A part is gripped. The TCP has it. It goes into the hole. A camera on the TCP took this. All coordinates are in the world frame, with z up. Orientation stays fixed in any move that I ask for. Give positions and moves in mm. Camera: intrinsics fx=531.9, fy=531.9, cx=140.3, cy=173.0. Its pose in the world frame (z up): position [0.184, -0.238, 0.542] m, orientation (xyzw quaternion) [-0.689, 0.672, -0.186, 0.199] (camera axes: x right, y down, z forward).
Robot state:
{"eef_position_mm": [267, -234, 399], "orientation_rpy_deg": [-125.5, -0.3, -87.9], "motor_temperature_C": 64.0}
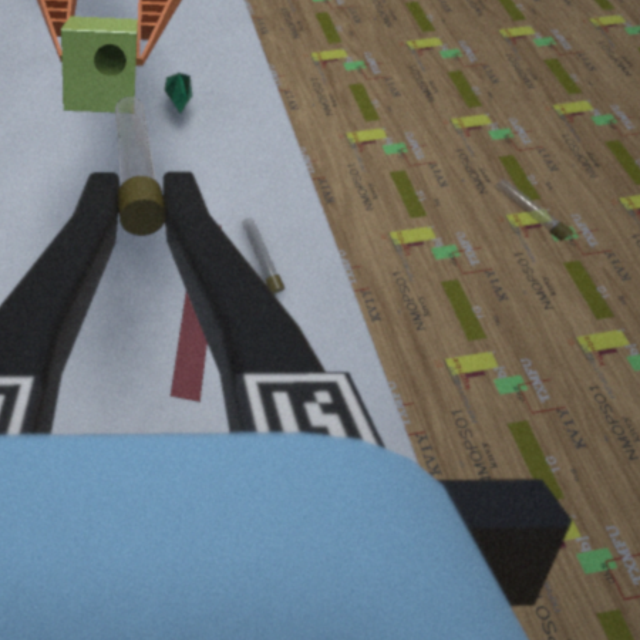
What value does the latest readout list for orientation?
[-125.5, -0.3, -87.9]
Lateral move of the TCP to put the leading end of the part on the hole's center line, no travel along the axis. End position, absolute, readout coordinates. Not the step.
[274, -225, 410]
